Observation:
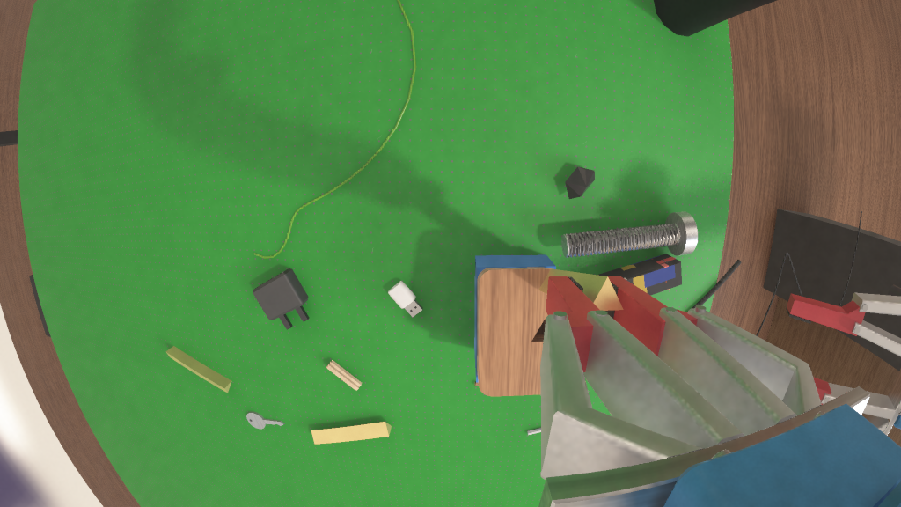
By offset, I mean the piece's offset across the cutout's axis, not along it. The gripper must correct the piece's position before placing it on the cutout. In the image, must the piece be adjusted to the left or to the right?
To the left
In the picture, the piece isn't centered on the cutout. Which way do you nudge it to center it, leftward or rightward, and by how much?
Leftward, 3.0 mm
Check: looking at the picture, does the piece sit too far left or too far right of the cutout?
Too far right
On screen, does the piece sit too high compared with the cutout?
Yes
